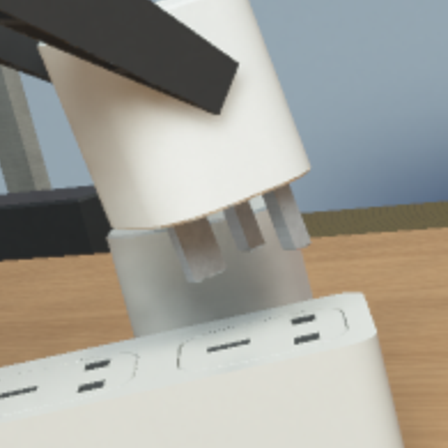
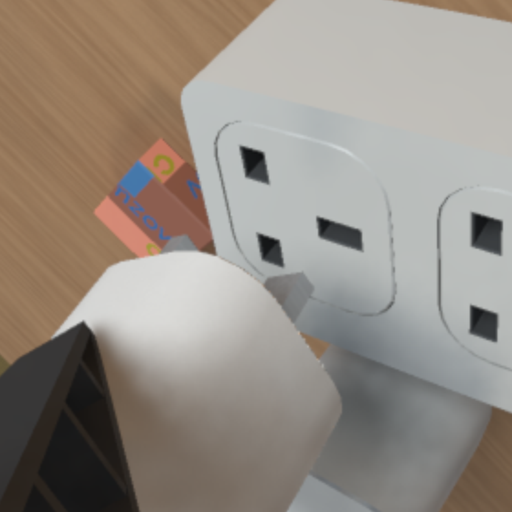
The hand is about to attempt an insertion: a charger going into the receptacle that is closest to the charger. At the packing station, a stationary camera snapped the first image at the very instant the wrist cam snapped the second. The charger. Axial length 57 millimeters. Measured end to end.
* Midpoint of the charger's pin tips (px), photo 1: [237, 264]
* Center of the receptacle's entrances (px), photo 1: [262, 338]
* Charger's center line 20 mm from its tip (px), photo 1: [204, 177]
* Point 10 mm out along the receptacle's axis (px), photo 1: [251, 294]
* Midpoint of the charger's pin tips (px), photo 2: [260, 285]
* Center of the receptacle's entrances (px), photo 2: [305, 222]
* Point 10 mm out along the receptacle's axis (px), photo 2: [276, 257]
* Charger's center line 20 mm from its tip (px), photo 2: [206, 368]
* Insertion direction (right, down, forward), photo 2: [0.65, -0.58, 0.49]
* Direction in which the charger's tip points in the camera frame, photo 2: [0.56, -0.60, 0.57]
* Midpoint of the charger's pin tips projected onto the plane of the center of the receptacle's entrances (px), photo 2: [310, 224]
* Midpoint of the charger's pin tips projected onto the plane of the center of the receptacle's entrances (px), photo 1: [257, 339]

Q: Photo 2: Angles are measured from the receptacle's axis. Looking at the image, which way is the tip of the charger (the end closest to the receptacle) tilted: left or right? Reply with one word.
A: left

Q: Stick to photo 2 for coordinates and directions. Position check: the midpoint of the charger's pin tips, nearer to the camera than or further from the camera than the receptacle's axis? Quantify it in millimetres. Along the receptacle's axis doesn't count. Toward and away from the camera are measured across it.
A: 1 mm nearer

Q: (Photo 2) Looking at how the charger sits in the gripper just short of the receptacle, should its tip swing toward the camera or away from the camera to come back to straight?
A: Its tip should swing 4° toward the camera.

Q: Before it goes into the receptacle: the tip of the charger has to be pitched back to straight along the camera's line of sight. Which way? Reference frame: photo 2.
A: Toward the lens

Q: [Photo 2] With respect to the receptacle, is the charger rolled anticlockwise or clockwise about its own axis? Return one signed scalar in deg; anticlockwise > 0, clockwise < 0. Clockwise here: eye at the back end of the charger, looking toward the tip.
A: 27

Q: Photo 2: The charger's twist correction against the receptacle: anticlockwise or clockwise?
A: The twist correction is clockwise.
